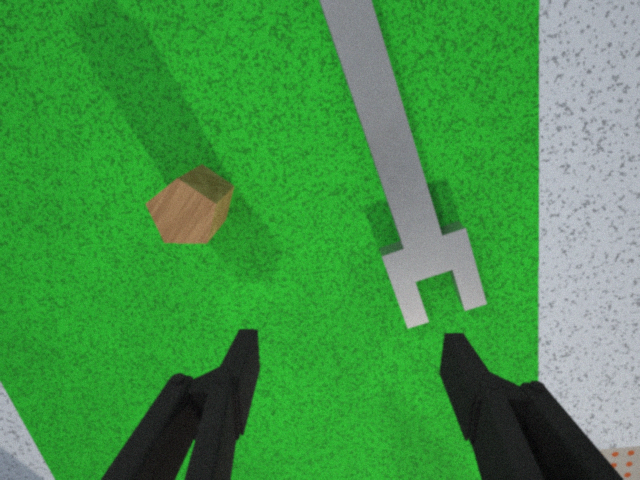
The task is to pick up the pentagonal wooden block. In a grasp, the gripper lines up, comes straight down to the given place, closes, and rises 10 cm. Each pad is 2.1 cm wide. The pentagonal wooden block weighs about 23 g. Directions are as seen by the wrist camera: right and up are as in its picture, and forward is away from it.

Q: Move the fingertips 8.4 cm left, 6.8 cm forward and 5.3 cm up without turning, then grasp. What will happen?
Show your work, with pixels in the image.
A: Open fingertips: [136, 229] and [266, 231]
Their height above the table: 1.9 cm
Way in: clear.
The fingers overlap it by 2.4 cm from their tips.
Width at the pads: 2.8 cm
Once gripped, the pads press on it about 20° from head-on.
Weight: about 23 g
Center of mass: [194, 204], 1.3 cm horizontally from the middle of where it's gripped
The pads can hold that.
Answer: It's held firmly, and lifts cleanly.
